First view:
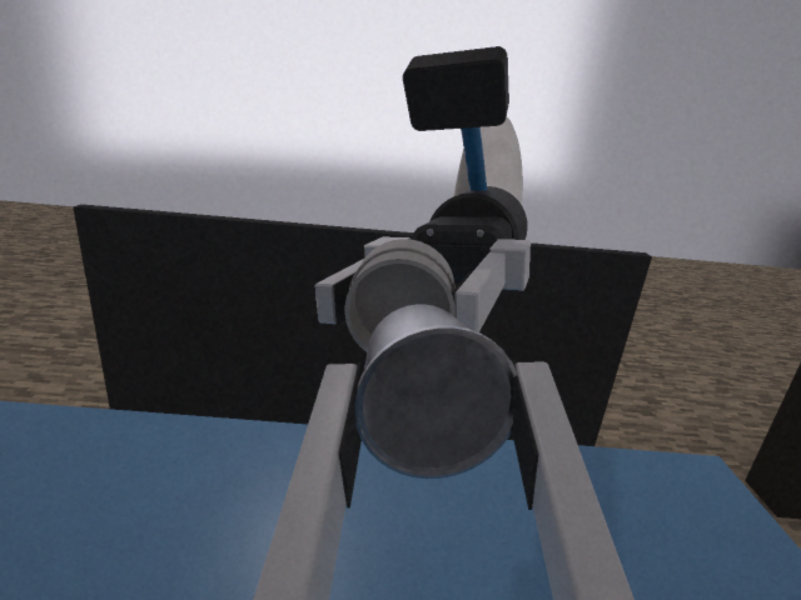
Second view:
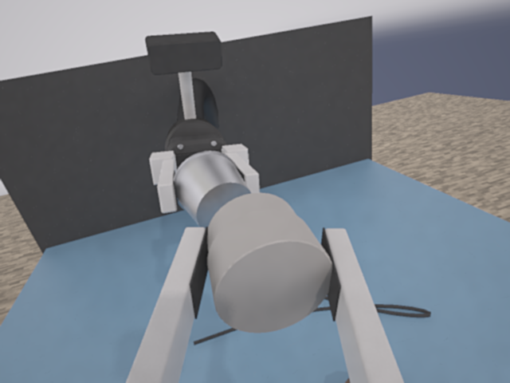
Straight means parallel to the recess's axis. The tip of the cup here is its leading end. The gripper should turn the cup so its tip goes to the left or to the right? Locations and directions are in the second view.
So the tip goes to the left.
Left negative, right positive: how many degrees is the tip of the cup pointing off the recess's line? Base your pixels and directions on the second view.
10.4°
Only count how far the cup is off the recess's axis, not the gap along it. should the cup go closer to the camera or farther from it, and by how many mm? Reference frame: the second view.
closer to the camera, 2.3 mm
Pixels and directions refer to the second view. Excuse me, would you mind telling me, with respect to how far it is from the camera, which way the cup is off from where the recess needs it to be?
Too far from the camera
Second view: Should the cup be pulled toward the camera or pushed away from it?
pulled
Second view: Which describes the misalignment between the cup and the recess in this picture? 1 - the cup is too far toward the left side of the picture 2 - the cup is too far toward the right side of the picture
1
